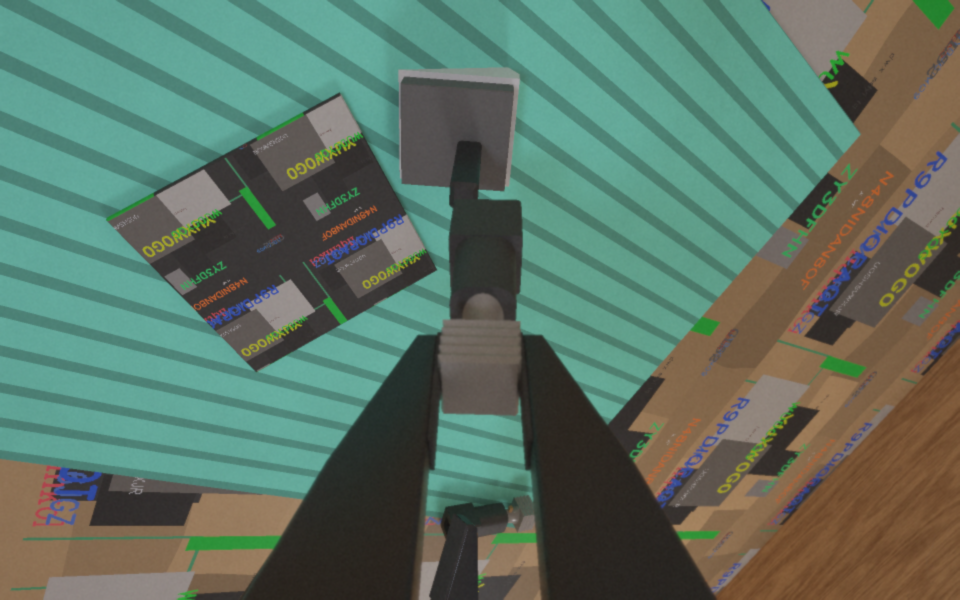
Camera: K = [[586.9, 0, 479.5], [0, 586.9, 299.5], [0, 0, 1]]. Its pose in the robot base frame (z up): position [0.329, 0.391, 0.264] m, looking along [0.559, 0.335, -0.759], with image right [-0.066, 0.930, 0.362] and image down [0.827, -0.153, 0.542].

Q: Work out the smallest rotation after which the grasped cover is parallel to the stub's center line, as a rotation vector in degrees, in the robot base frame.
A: [0, -4, -2]
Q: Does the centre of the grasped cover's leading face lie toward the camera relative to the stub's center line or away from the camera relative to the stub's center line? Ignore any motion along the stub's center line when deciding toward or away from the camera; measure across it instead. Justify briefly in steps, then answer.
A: Leading end at [487, 228], stub at [463, 197]
Gap along the axis ≈ 29.2 mm
Pushed straight on, it lands at [488, 192]
Its miss has a component of 7.3 px toward the camera
Scale that way ≈ 2.45 px/mm
Offset = 7.3 / 2.45 = 3.0 mm
Answer: Toward
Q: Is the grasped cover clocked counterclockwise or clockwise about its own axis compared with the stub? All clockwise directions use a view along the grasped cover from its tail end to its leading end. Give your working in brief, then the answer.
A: Across its leading end, its midline runs from [454, 227] to [520, 228]
Matched to the stub, that would run from [454, 225] to [520, 230]
So it's rolled about 4° counterclockwise
Answer: Counterclockwise
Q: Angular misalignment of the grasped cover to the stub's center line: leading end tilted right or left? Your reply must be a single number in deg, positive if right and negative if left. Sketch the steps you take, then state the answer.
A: Leading end at [487, 228]
50 mm back along its center line: [482, 326]
If it were straight, that would be at [483, 314]
The difference has a component of 0.1 px right
At about 3.73 px/mm, that's 0.1 / 3.73 = 0.0 mm
Its tail end leans asin(0.0 / 50) = 0° that way
Answer: 0
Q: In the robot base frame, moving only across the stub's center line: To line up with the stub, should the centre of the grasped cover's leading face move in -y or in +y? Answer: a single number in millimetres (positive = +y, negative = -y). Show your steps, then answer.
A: Move right ≈ -9.4 mm, along [0.02, 0.92, 0.39]
Move away from the camera ≈ 3.0 mm, along [1.00, -0.02, -0.01]
y: -9.4 × 0.92 + 3.0 × -0.02 = -8.7 mm
Answer: -8.7
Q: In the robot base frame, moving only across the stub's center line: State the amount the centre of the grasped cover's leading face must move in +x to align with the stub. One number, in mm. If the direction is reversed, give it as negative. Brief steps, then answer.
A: Move right ≈ -9.4 mm, along [0.02, 0.92, 0.39]
Move away from the camera ≈ 3.0 mm, along [1.00, -0.02, -0.01]
x: -9.4 × 0.02 + 3.0 × 1.0 = 2.8 mm
Answer: 2.8
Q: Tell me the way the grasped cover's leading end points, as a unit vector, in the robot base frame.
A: [-0.08, 0.39, -0.92]
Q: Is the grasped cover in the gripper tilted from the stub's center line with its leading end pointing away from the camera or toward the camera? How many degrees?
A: Toward, 5°
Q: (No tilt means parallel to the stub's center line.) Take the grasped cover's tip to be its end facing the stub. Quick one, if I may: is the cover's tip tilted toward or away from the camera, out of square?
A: Toward
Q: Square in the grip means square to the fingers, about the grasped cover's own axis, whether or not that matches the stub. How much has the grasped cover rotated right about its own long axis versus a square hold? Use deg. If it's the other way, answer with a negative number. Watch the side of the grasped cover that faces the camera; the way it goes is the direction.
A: 0
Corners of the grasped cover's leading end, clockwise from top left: [453, 198], [521, 199], [519, 256], [455, 254]
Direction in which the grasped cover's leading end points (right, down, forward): [0.04, -0.63, 0.78]
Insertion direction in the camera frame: [0.03, -0.56, 0.83]
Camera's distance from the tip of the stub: 22.7 cm
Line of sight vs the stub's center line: 24°
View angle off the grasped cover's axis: 32°
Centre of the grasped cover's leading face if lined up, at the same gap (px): [458, 233]
